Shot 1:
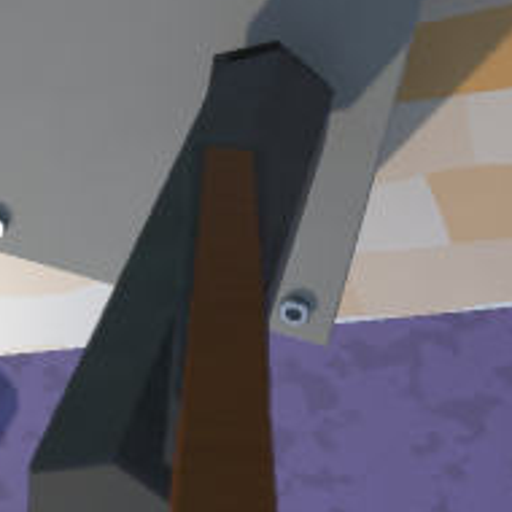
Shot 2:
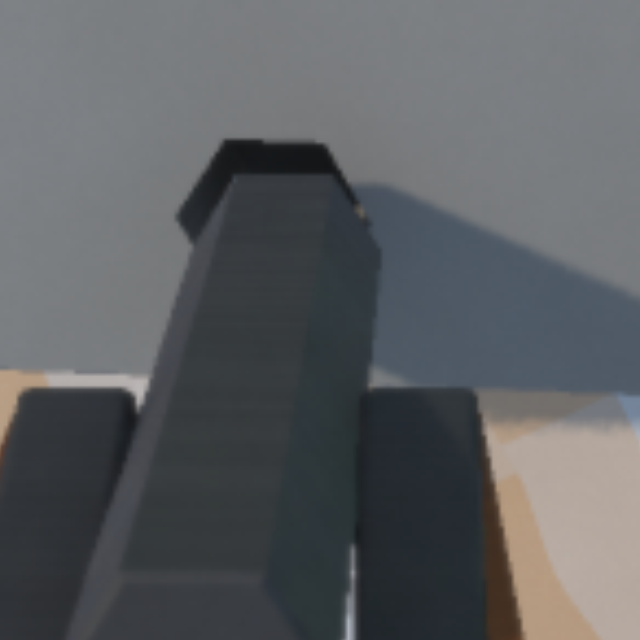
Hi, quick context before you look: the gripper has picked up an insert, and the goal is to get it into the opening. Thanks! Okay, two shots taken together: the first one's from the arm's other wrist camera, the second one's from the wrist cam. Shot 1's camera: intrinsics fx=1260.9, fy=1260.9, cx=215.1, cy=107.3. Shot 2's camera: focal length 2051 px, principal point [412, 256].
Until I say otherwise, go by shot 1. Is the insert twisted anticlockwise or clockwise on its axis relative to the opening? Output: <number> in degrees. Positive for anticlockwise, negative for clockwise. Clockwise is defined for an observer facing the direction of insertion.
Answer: 2
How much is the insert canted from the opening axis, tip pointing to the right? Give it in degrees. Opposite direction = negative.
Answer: 0
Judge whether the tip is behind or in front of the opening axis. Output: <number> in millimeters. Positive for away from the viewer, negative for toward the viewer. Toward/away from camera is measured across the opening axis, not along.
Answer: -1.5
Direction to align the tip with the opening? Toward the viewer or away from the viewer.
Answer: Away
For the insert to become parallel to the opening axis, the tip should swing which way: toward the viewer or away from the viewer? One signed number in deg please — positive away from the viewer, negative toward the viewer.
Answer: 1
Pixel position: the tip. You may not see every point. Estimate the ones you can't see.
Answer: [274, 103]
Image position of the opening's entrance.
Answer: [265, 97]
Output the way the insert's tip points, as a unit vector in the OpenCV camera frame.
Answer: [0.25, -0.53, 0.81]
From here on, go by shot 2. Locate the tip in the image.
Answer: [287, 248]
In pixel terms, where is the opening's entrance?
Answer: [273, 220]
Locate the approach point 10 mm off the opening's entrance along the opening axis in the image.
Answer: [264, 267]
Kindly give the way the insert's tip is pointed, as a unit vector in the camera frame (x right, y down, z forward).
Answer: [0.02, -0.38, 0.92]
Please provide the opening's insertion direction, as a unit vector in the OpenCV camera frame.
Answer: [0.01, -0.38, 0.92]
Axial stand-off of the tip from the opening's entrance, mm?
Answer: 2.6 mm
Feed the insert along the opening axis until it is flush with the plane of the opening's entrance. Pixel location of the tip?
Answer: [289, 237]
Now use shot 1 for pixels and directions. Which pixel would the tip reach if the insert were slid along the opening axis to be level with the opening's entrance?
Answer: [278, 91]
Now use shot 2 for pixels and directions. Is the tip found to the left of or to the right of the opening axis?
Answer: Right
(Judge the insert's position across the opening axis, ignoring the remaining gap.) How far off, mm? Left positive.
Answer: -1.5 mm
